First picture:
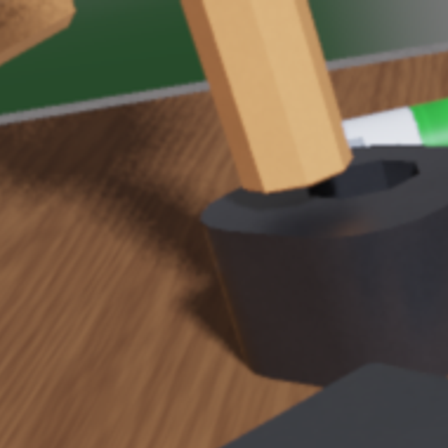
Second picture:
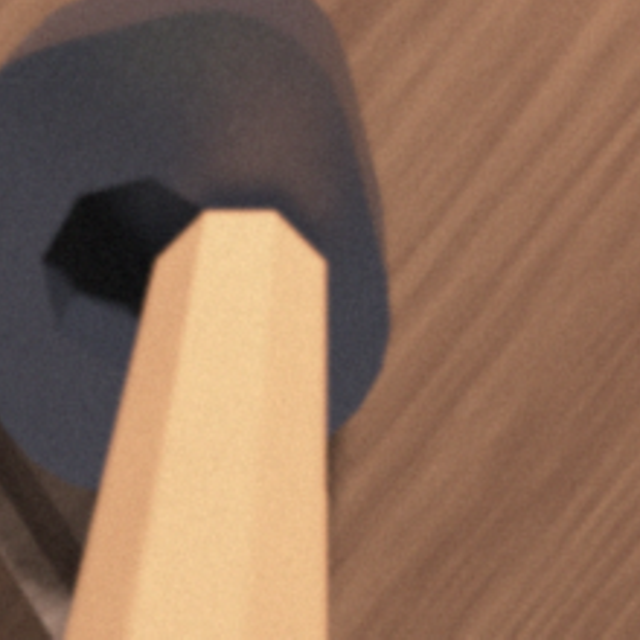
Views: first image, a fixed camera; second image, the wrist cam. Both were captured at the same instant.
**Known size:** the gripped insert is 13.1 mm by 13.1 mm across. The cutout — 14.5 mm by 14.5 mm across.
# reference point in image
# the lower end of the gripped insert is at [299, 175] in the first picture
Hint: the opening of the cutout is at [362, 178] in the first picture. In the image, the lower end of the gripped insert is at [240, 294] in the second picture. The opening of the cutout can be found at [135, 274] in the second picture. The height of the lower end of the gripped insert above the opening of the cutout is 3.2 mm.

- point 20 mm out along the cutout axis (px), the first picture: [323, 20]
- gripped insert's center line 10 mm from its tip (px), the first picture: [274, 95]
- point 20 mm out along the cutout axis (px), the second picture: [95, 389]
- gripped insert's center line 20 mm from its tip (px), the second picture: [224, 433]
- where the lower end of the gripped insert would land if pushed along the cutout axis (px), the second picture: [243, 278]
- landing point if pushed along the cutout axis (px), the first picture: [305, 199]
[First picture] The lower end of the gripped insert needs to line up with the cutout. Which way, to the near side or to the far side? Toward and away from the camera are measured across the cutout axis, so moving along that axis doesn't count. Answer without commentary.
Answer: far side
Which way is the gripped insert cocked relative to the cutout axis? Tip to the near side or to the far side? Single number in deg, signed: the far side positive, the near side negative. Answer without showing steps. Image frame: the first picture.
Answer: -2
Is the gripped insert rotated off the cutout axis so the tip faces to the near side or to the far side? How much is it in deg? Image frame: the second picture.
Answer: 3 degrees to the near side
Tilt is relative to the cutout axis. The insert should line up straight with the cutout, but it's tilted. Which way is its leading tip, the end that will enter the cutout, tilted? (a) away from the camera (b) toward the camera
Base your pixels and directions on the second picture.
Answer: b
